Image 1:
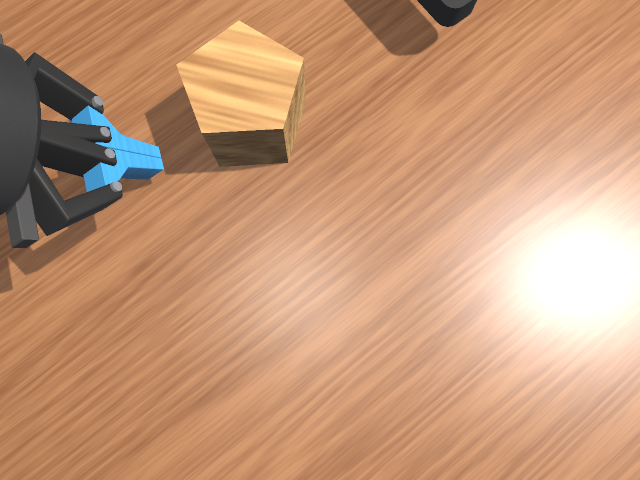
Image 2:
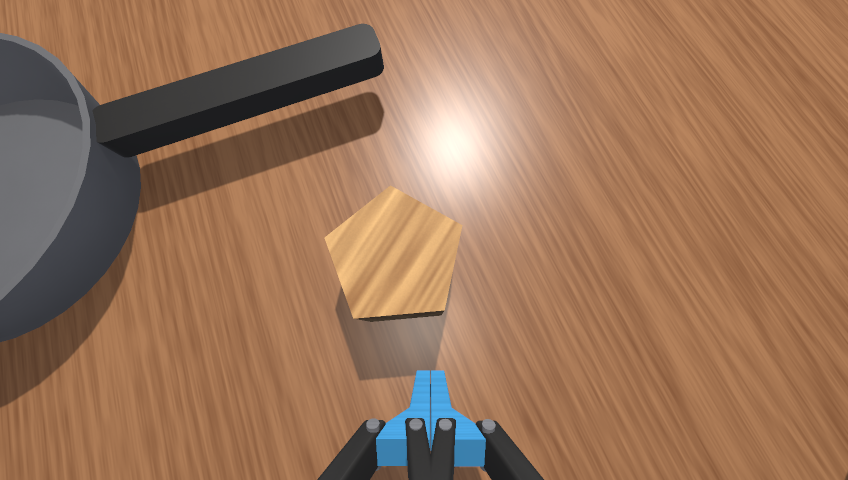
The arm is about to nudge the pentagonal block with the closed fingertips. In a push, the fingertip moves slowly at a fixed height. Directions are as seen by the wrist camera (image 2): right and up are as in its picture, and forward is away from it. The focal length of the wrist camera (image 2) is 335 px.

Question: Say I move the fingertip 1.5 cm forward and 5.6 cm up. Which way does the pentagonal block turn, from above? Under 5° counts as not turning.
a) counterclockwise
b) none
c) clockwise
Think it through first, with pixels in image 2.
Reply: The push goes from (430, 382) to (429, 254).
In image 2, it goes mostly up.
The center of mass is at (399, 263).
The push's line passes right of the center of mass.
Pushing up, right of the center of mass, turns it counterclockwise.
Answer: a

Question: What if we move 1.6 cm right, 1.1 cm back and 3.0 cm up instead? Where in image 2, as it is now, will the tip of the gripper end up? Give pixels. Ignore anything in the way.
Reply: (470, 320)

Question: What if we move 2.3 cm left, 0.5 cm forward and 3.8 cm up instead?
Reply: (380, 295)

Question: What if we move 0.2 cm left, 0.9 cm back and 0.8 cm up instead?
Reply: (426, 371)
